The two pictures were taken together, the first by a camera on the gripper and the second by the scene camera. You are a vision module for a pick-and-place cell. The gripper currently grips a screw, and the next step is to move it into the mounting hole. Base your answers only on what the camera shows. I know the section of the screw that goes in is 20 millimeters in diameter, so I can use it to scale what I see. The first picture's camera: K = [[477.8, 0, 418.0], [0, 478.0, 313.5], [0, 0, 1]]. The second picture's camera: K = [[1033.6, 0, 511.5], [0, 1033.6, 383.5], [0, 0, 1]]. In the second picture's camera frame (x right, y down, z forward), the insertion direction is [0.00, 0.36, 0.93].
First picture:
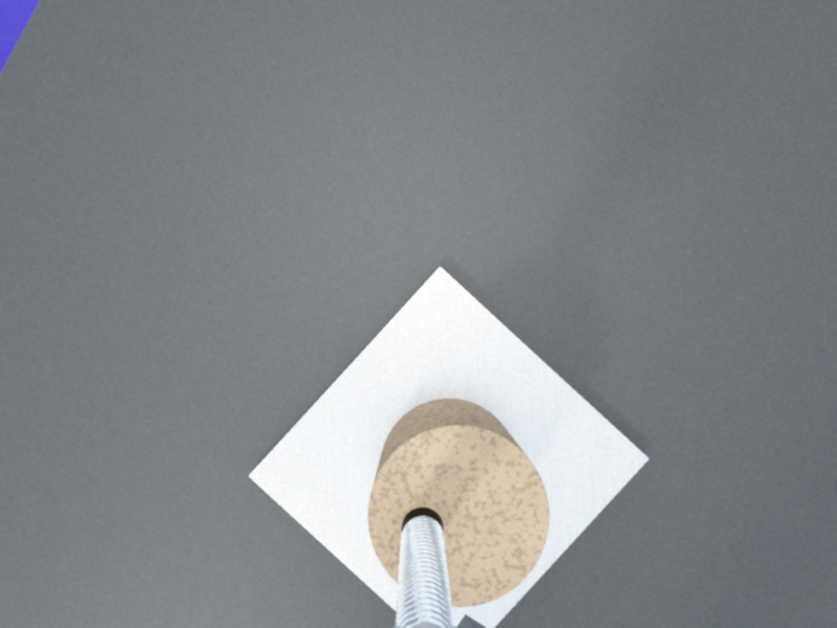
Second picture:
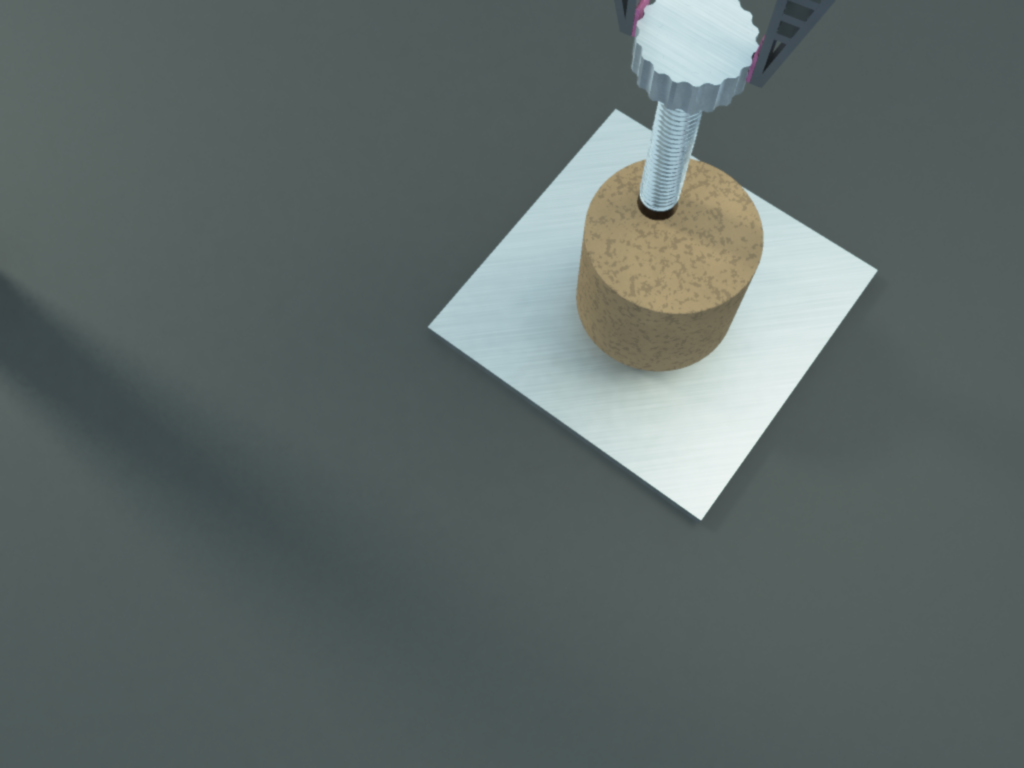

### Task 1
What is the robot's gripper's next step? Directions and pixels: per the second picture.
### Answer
It's lined up and straight, so slide it straight in.
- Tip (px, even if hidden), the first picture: (422, 535)
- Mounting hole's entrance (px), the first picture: (422, 528)
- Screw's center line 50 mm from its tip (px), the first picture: (423, 599)
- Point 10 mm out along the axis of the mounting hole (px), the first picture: (422, 537)
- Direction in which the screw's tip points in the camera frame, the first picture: [0.00, 0.00, 1.00]
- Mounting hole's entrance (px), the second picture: (657, 202)
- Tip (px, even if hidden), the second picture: (659, 194)
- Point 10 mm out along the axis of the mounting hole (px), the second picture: (660, 192)
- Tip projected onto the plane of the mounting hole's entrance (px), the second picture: (657, 202)
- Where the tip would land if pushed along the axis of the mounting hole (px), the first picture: (422, 528)
